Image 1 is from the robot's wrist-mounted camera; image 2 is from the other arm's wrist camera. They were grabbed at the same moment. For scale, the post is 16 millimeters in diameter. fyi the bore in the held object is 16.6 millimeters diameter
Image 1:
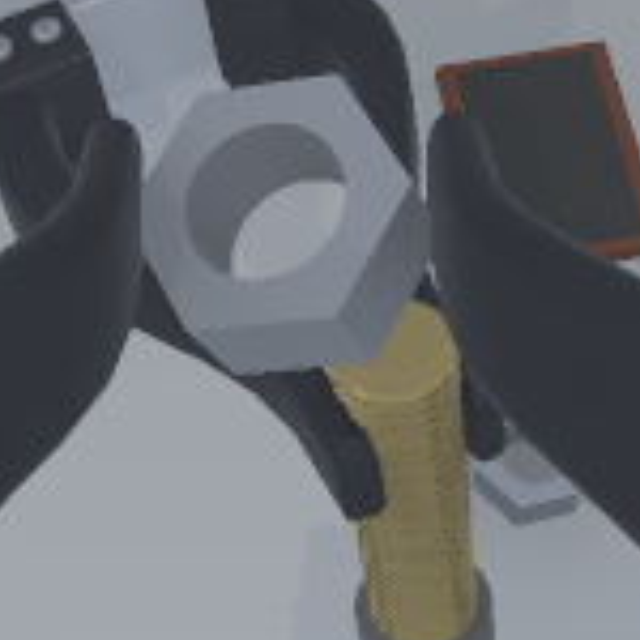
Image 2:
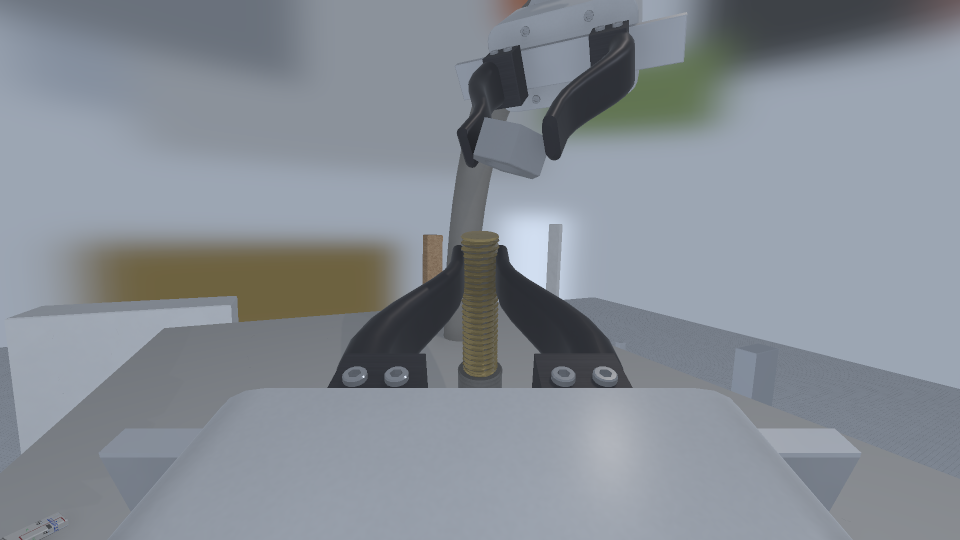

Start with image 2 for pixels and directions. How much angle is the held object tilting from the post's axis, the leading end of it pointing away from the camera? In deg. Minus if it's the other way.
-11
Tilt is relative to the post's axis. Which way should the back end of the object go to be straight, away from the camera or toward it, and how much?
Toward the camera, 11 degrees.
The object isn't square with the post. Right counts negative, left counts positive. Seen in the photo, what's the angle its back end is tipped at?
-17°
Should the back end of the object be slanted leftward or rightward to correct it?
It should be slanted leftward.
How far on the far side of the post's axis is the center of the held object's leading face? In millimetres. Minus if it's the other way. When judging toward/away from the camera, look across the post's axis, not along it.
3
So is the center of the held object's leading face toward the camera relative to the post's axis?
no
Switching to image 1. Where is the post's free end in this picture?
[392, 346]
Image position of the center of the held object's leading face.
[306, 252]
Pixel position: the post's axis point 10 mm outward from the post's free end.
[386, 293]
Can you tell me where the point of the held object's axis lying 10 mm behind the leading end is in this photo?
[275, 214]
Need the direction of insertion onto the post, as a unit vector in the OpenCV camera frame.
[0.12, 0.67, 0.74]
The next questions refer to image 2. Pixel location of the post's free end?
[480, 234]
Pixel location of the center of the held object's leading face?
[504, 167]
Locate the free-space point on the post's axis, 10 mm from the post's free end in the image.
[480, 210]
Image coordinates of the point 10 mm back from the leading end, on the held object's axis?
[512, 142]
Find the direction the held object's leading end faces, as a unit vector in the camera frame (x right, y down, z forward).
[-0.30, 0.94, 0.15]
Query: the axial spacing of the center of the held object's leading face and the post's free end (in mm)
26 mm
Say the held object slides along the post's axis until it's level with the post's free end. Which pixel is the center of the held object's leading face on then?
[503, 233]
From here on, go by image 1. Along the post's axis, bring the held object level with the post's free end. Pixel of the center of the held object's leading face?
[331, 397]
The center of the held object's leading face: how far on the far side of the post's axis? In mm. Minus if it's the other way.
-6
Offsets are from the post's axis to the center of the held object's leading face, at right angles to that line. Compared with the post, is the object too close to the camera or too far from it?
Too close
